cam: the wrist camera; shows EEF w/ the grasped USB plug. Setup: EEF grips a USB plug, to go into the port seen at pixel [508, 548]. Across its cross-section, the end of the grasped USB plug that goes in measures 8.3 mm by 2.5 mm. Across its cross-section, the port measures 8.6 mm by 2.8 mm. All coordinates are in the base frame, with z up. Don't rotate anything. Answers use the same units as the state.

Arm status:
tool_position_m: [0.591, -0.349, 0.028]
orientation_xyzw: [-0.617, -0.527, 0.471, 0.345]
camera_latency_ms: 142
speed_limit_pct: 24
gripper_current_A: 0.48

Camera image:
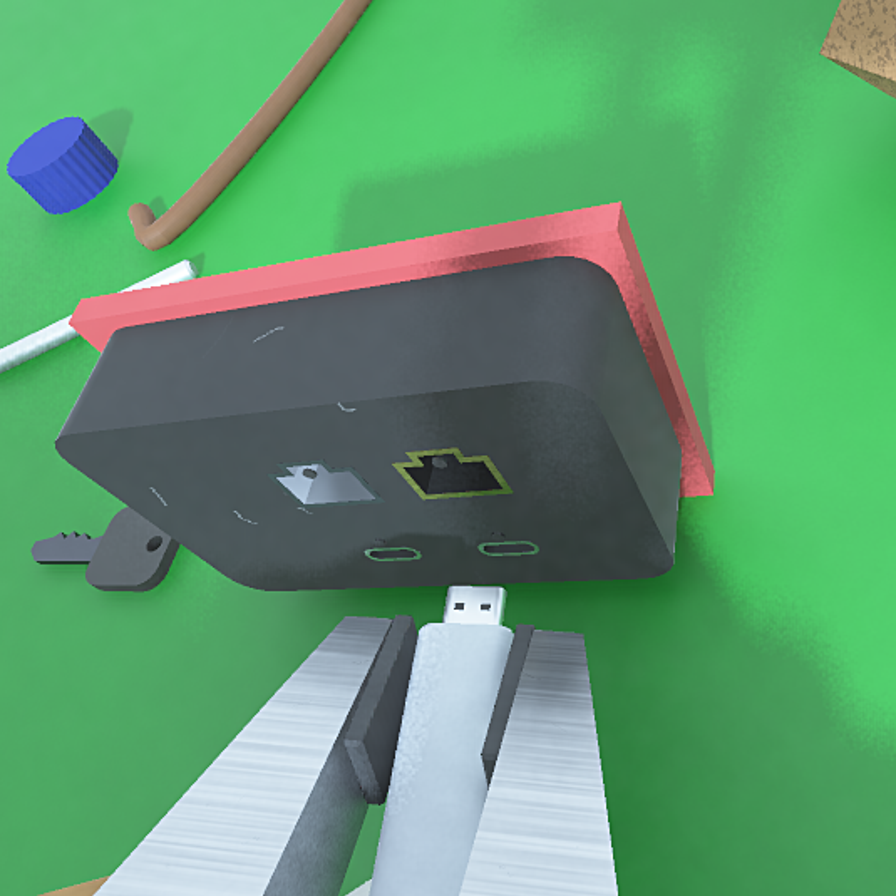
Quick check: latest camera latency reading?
142 ms
